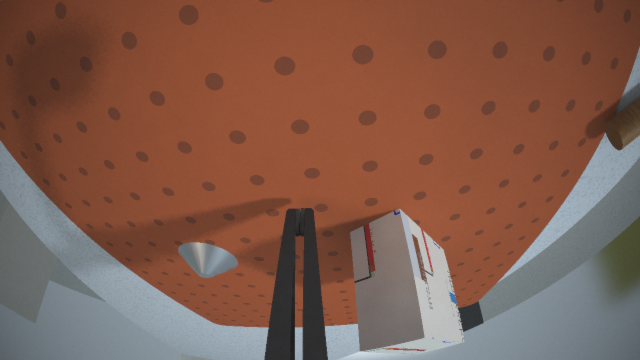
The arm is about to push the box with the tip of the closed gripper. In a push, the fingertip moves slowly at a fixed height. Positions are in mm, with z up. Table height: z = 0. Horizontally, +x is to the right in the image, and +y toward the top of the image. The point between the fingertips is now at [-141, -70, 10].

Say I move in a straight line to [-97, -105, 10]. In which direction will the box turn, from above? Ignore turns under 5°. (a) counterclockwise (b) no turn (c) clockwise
b

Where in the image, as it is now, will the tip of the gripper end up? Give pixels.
[373, 242]

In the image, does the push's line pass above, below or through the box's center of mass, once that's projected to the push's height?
Through it
